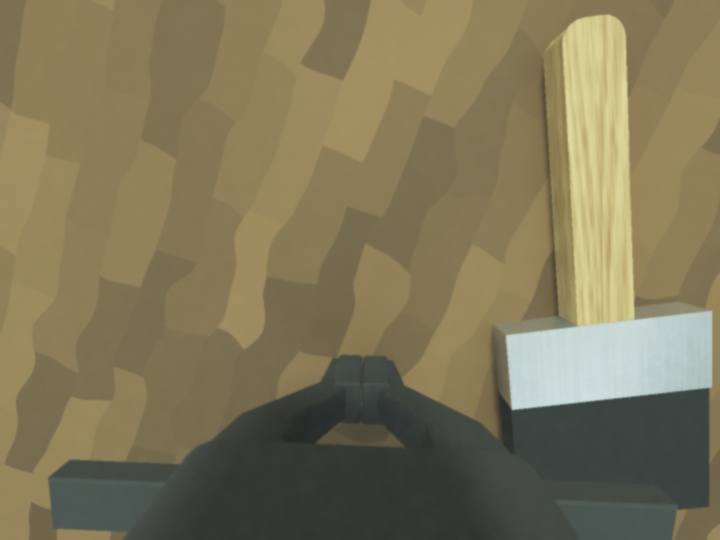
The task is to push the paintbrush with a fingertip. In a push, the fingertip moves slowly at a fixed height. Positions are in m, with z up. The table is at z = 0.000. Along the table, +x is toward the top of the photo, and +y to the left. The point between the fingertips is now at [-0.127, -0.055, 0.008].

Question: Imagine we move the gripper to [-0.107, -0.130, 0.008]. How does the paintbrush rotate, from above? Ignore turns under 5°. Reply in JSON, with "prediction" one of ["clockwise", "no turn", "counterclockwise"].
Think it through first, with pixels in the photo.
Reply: The push goes from [362, 372] to [586, 317].
In the photo, it goes mostly right.
The center of mass is at [596, 343].
The push's line passes above the center of mass.
Pushing right, above the center of mass, turns it clockwise.
Answer: {"prediction": "clockwise"}

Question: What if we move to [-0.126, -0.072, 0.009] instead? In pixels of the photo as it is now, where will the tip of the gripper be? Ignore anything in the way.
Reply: [410, 371]

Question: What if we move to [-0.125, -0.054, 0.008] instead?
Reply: [359, 368]
